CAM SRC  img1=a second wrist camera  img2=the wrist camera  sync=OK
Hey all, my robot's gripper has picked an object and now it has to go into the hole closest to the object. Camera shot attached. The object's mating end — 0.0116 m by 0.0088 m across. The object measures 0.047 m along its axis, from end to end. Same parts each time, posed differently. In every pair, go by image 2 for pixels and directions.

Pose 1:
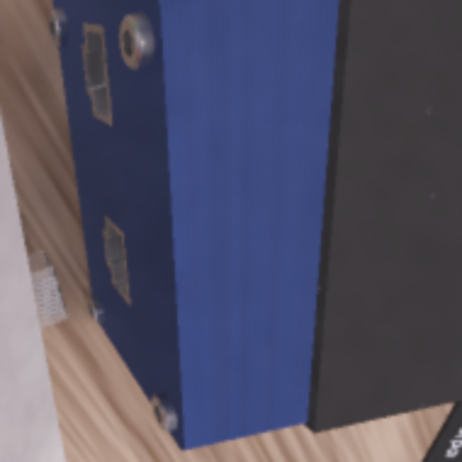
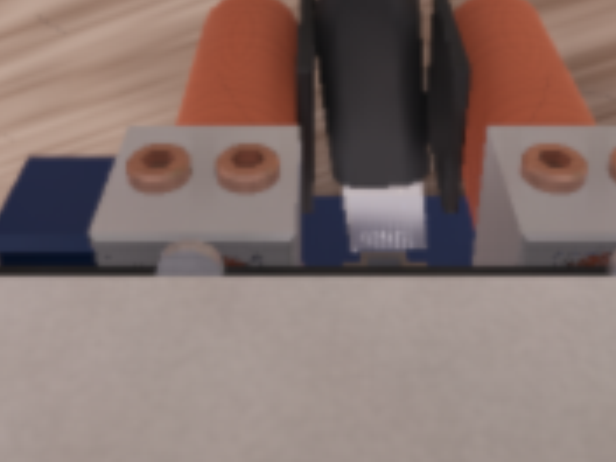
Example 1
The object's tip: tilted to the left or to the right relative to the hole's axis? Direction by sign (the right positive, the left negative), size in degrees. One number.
6.3
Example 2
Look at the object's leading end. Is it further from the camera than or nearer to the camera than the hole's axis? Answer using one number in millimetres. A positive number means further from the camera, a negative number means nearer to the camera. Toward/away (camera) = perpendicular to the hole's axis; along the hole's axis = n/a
-2.6

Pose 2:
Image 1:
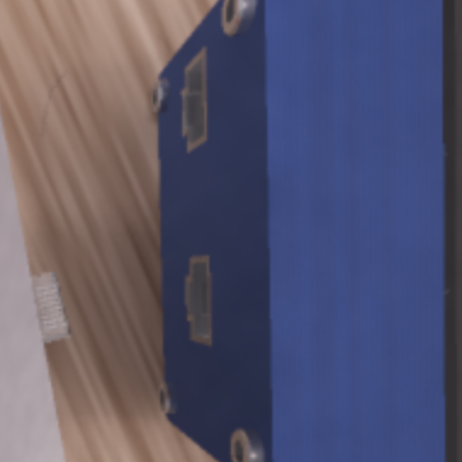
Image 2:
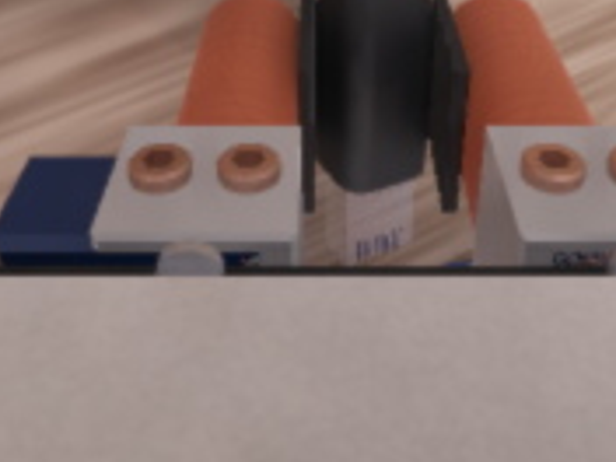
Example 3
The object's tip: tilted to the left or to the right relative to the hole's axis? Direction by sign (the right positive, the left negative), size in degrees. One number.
7.5
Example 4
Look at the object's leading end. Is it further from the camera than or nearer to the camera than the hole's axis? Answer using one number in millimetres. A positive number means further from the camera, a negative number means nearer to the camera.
3.8

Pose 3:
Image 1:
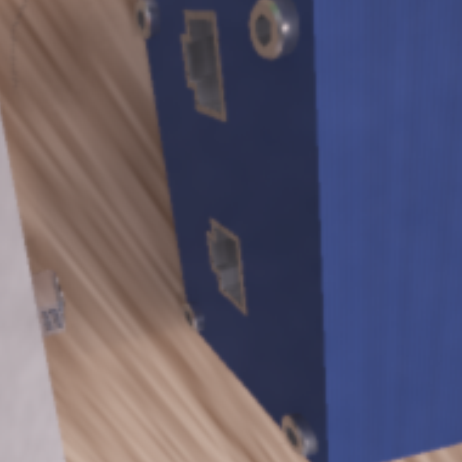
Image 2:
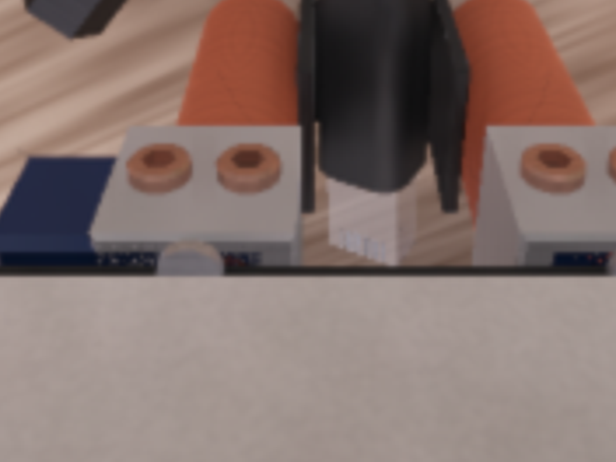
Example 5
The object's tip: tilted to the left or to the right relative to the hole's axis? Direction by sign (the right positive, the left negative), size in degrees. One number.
-3.6
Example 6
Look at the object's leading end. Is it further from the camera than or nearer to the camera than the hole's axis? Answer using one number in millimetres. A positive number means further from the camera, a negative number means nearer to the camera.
5.0

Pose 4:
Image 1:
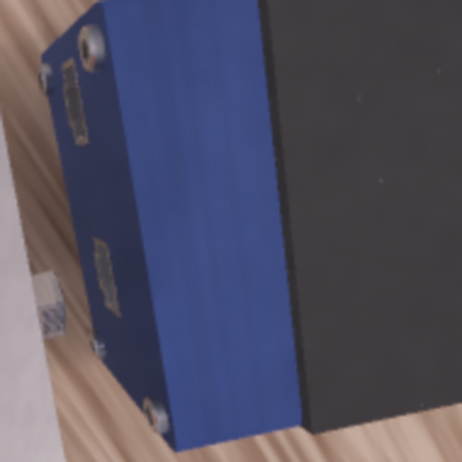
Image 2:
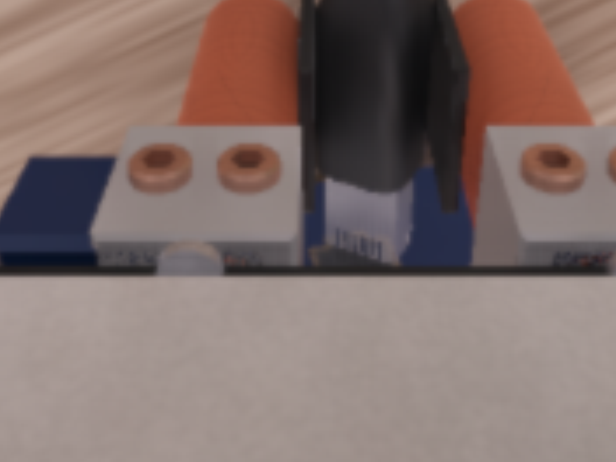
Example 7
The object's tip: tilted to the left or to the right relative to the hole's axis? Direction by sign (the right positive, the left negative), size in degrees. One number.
0.0
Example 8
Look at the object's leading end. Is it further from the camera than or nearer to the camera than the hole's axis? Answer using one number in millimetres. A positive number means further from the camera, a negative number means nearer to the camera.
-8.0

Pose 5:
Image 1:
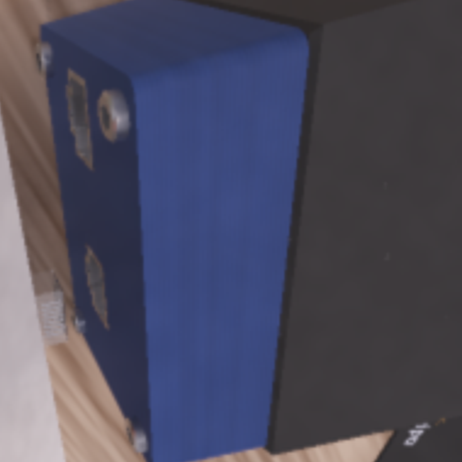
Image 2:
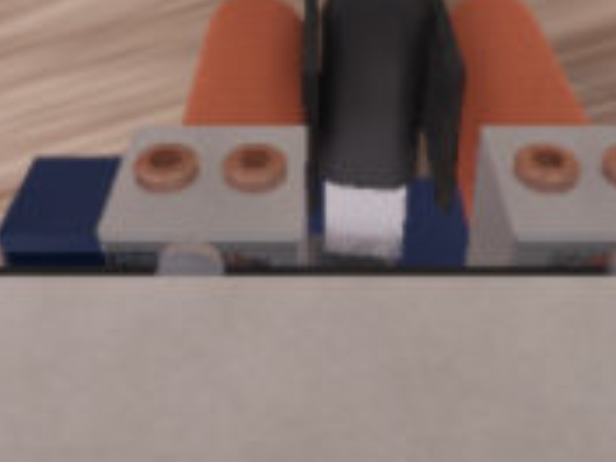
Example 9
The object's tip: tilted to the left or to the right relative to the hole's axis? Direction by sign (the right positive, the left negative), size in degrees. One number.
-1.1
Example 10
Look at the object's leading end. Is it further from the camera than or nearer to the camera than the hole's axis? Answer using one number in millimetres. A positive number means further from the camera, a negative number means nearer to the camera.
-6.3
